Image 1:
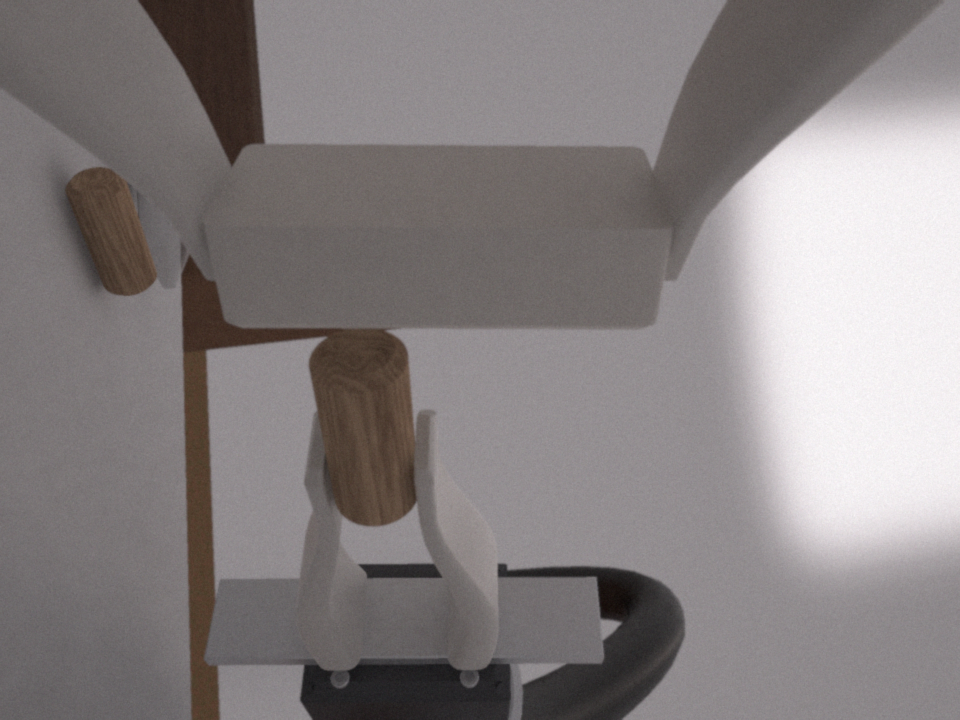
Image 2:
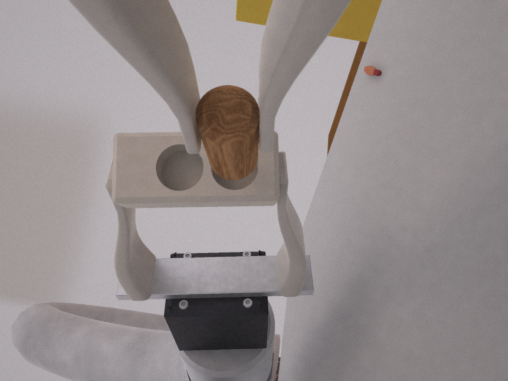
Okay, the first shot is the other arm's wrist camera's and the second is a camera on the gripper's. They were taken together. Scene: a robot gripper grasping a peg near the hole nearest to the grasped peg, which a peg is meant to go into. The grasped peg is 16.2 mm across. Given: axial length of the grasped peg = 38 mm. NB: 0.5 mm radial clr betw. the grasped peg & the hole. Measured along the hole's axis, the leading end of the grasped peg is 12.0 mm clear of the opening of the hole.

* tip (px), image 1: [357, 350]
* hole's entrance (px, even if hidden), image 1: [351, 287]
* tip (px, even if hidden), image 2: [233, 158]
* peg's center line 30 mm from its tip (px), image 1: [373, 470]
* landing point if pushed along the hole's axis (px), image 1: [350, 286]
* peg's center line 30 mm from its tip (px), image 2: [228, 124]
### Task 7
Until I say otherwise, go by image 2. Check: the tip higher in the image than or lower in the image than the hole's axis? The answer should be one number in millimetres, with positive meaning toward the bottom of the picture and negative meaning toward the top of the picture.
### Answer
-0.3
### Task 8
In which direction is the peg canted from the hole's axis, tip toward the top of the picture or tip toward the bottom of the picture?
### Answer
down
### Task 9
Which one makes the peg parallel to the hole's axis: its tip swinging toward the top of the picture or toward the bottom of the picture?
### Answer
up
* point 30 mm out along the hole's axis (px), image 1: [366, 433]
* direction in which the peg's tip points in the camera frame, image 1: [0.00, -0.74, -0.67]
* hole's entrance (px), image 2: [234, 166]
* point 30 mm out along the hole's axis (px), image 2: [231, 145]
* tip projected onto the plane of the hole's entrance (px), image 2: [234, 165]
